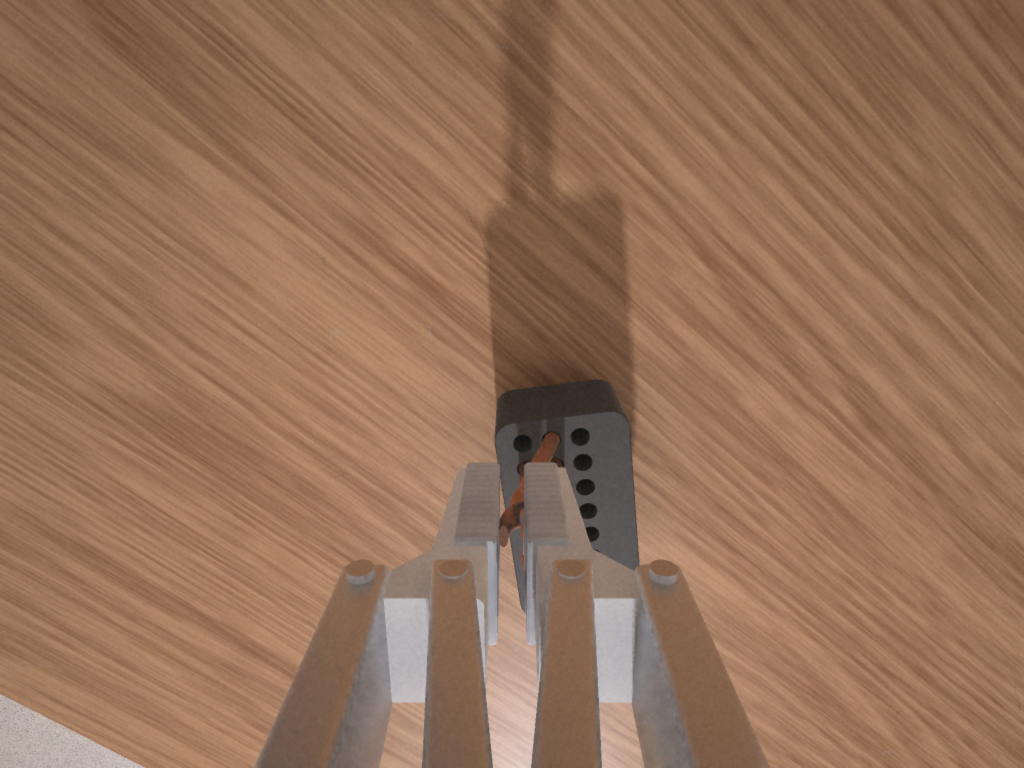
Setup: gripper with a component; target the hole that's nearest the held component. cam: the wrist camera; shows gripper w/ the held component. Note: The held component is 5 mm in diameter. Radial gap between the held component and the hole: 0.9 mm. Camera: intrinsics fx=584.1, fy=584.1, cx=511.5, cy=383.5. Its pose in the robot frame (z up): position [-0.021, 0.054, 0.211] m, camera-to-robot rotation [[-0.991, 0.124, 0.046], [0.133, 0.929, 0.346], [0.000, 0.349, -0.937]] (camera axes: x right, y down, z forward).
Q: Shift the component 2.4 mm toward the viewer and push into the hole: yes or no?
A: No. That move goes the wrong way. Tilt the component's back end 10 degrees to the right and 11 degrees away from the viewer, pivoting on its leading end. Move the component 2.4 mm away from the viewer. Then slide it straight in.
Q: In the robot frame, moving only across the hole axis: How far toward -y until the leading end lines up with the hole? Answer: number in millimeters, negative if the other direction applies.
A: -2.4
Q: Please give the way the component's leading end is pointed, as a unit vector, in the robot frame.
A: [-0.18, 0.18, -0.97]
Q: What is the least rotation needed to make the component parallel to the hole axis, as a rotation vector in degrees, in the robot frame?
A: [-11, -11, 0]
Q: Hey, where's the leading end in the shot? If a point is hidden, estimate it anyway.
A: (552, 439)
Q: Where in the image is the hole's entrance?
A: (551, 440)
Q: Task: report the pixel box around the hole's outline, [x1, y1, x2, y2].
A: [541, 431, 561, 449]
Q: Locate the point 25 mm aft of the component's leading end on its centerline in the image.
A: (540, 462)
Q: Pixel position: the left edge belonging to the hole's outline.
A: (541, 441)
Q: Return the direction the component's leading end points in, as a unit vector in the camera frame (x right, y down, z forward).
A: [0.21, -0.19, 0.96]
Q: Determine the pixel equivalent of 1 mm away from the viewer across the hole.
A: 2.6
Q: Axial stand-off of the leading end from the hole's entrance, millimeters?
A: 4.1 mm
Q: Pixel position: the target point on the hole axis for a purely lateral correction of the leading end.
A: (552, 445)
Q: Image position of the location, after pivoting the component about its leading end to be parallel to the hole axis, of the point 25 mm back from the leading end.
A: (557, 476)
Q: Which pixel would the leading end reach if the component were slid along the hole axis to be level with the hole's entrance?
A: (551, 433)
